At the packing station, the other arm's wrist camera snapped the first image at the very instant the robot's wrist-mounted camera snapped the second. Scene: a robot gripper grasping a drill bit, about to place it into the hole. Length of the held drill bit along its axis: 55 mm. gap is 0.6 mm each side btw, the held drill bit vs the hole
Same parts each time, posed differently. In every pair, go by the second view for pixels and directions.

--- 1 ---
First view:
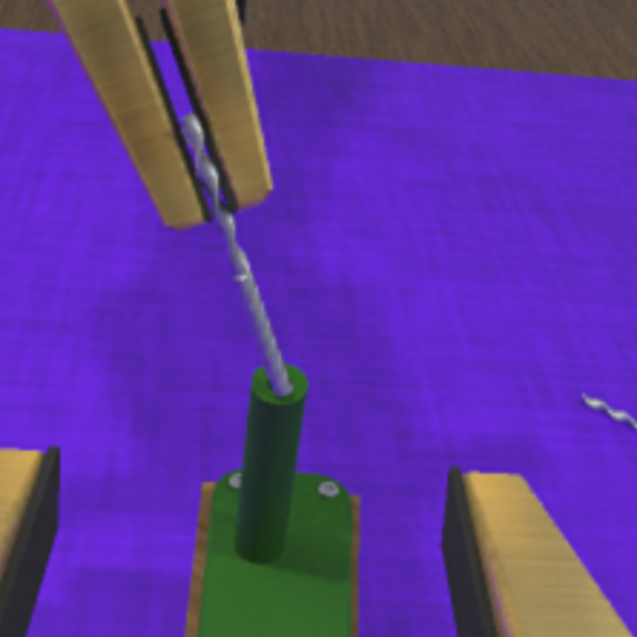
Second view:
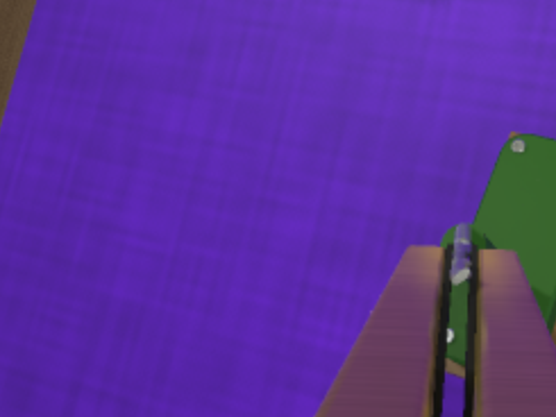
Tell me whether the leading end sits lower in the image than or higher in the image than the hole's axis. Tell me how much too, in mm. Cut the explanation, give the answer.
3.3 mm higher
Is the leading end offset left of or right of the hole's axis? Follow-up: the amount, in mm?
0.3 mm right
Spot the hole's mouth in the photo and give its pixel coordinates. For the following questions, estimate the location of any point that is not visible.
(462, 245)

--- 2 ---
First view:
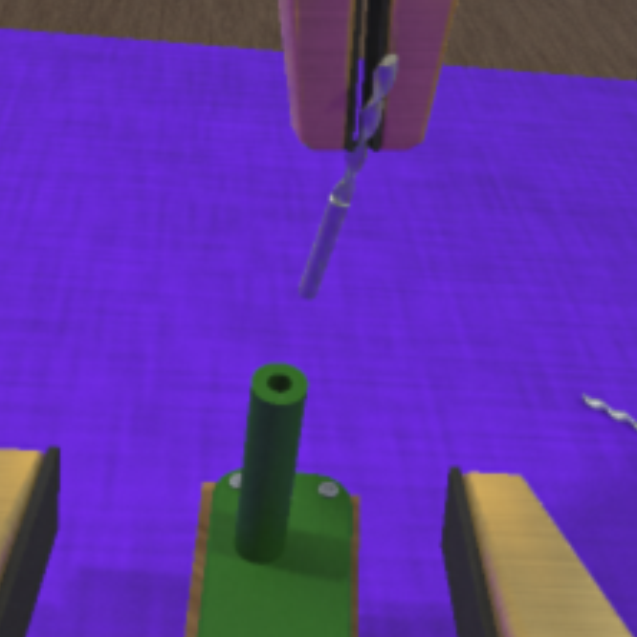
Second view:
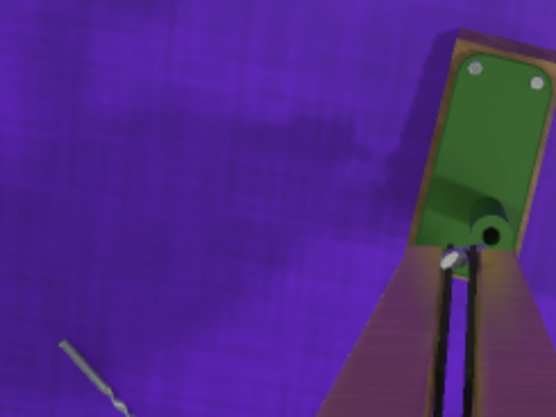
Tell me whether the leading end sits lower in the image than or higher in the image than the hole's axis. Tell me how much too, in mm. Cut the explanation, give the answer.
0.1 mm lower
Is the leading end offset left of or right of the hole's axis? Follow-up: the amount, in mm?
2.9 mm left
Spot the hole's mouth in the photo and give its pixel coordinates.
(491, 236)

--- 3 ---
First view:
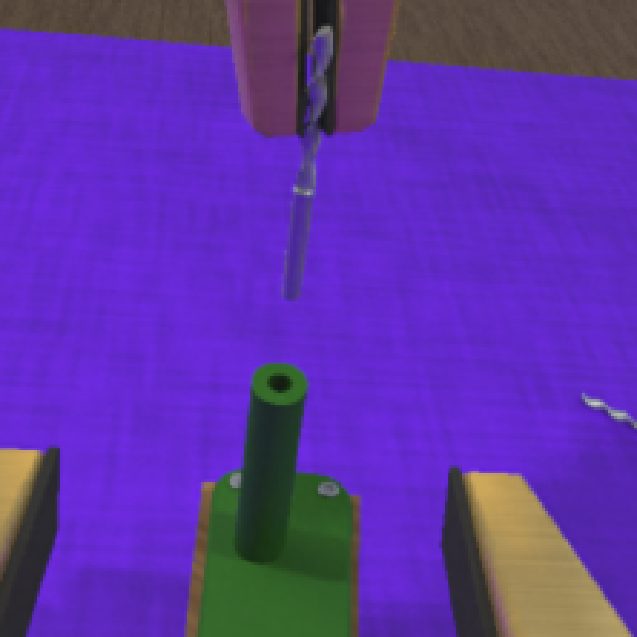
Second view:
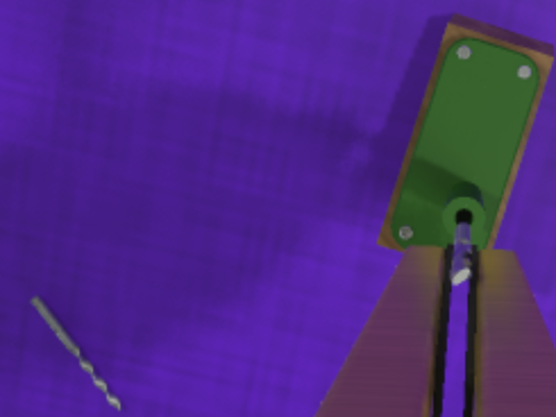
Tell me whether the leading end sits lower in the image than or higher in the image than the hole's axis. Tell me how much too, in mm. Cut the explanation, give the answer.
0.0 mm
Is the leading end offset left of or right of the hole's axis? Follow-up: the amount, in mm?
0.0 mm
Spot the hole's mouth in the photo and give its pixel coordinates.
(464, 218)

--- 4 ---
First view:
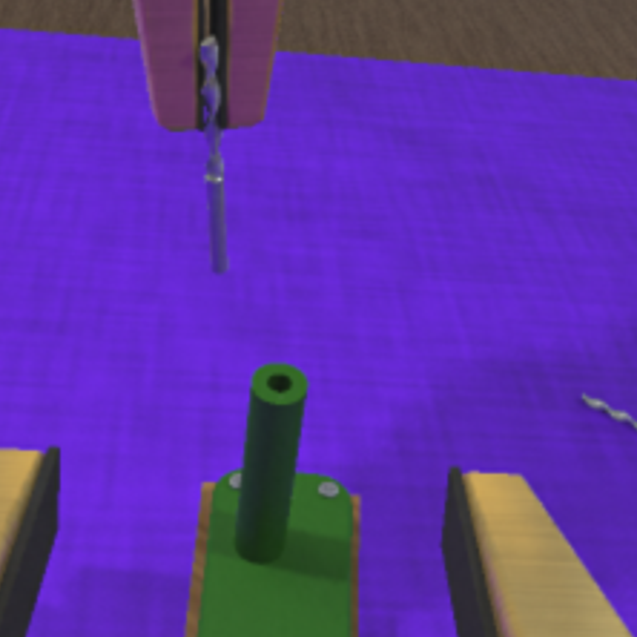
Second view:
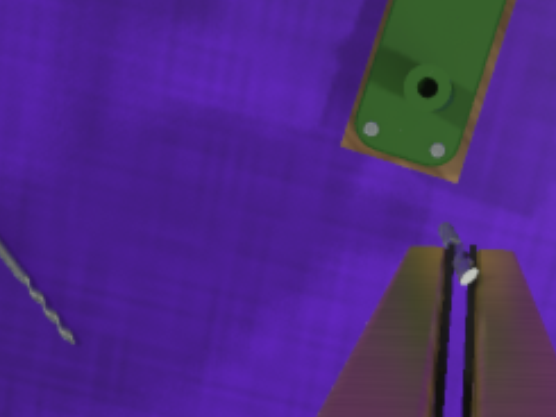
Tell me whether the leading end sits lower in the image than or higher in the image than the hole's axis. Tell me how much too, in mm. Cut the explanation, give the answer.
31.9 mm lower
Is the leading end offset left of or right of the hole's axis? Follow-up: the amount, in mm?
4.1 mm right
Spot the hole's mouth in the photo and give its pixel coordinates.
(427, 87)

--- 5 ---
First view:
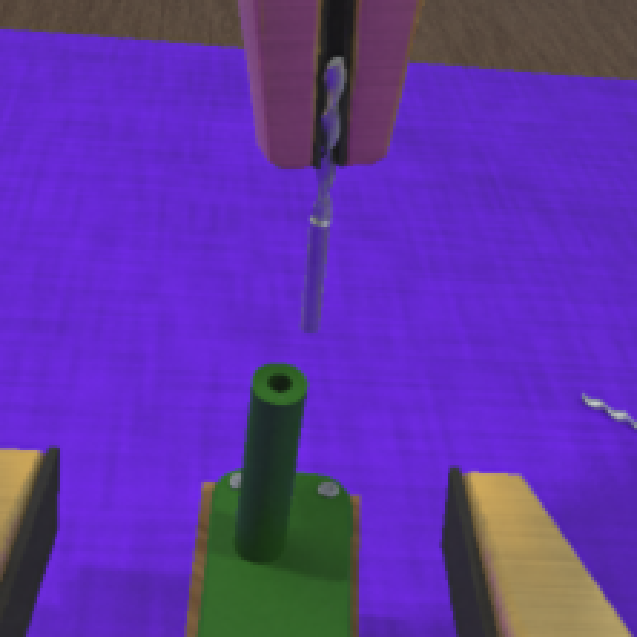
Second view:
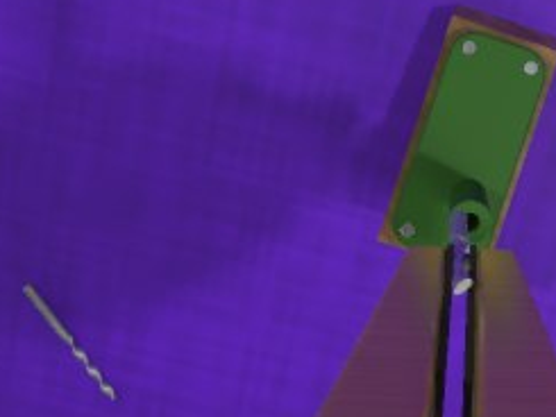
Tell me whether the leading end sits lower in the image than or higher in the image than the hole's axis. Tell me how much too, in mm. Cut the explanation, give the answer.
4.0 mm higher
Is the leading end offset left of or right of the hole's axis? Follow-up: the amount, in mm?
2.9 mm left
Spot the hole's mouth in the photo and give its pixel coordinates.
(470, 222)

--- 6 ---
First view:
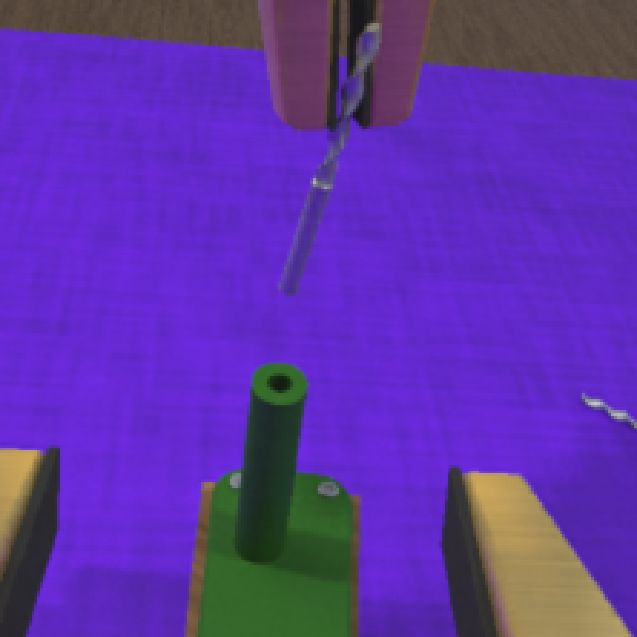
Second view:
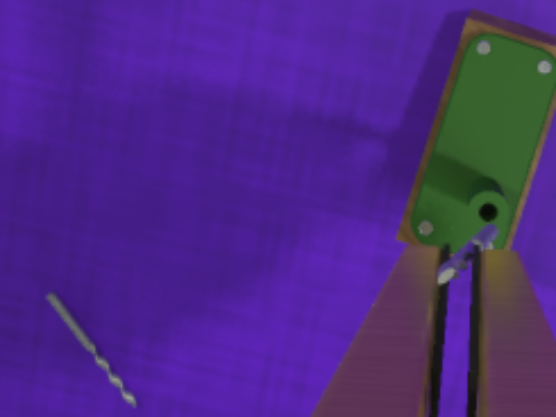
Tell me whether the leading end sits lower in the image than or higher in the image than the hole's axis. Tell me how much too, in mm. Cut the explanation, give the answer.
1.7 mm lower
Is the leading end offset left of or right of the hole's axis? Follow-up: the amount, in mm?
0.0 mm
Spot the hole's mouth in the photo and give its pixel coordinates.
(488, 212)
